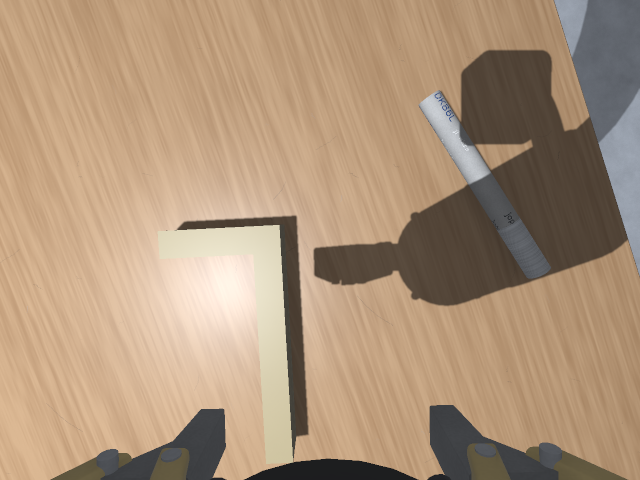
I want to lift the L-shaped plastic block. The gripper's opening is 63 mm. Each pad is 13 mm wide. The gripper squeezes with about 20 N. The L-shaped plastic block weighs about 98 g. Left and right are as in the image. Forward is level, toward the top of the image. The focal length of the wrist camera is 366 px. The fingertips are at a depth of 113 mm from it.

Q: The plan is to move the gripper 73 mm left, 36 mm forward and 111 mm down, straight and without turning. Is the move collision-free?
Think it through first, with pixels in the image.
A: Path of the gripper's tip: (327, 427) to (203, 266)
Height above the table: 149 mm to 38 mm
Nothing is in the way.
Answer: Yes.

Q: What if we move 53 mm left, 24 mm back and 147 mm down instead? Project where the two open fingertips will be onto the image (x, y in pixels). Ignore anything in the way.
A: (207, 345) and (295, 343)

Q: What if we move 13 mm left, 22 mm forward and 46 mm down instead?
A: (223, 319) and (369, 316)
